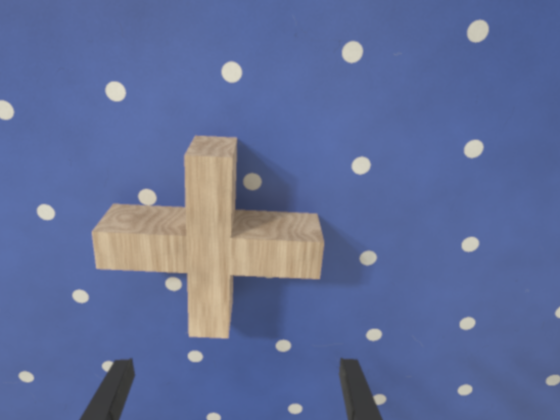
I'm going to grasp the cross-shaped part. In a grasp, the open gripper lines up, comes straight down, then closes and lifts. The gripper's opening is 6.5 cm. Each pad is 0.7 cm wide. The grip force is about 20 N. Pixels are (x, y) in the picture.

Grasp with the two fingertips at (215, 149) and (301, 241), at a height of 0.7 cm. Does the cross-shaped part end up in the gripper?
No
